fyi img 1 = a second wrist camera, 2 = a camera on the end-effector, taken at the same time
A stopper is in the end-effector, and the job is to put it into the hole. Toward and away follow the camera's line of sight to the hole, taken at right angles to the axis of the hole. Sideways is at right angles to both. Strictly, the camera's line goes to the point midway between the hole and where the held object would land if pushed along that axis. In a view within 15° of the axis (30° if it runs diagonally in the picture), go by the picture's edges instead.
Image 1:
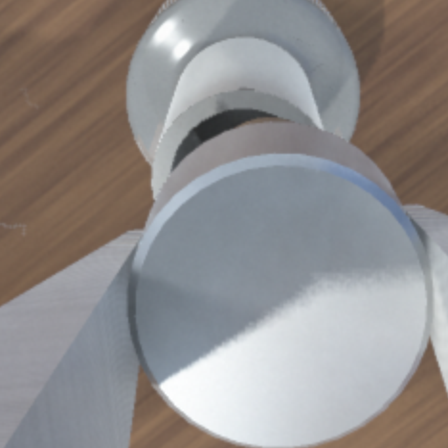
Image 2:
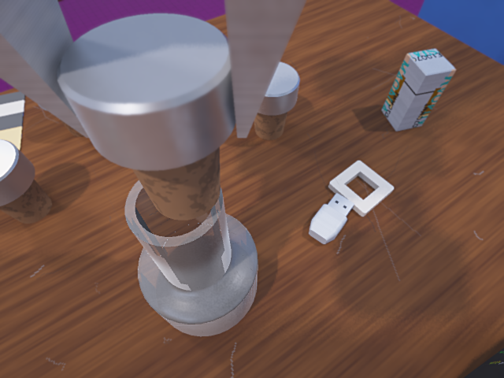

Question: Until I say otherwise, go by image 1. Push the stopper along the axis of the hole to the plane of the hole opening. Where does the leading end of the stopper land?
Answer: [269, 170]
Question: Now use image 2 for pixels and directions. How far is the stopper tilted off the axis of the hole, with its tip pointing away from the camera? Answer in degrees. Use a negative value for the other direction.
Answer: -3
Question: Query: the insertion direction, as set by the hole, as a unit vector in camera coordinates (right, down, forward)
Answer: [0.00, 0.55, 0.84]
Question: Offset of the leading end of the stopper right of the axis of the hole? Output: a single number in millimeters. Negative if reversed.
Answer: 4.4
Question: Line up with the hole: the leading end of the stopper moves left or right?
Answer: left
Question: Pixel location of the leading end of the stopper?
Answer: [186, 191]
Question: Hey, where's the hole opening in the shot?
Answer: [174, 201]
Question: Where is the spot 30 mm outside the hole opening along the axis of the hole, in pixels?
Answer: [147, 134]
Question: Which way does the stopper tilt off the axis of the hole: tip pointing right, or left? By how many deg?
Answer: left, 1°
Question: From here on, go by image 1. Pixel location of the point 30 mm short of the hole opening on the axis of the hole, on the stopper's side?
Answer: [243, 265]
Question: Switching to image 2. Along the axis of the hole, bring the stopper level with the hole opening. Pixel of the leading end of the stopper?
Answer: [189, 198]
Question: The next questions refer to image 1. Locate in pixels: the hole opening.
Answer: [243, 179]
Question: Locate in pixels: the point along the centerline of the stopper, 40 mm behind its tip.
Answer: [280, 291]
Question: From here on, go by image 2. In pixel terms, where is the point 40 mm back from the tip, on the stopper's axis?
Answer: [152, 71]
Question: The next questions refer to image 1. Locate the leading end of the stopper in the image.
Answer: [270, 180]
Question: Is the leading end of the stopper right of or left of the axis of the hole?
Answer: right
